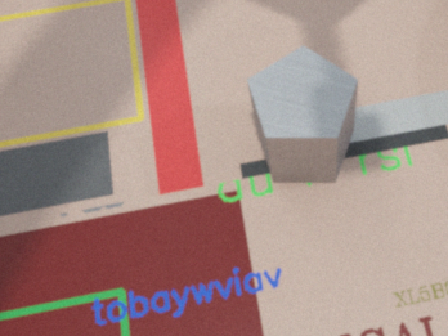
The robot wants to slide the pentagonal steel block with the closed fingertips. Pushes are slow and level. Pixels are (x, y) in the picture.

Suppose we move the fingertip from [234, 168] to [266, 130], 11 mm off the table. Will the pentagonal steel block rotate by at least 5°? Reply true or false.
true
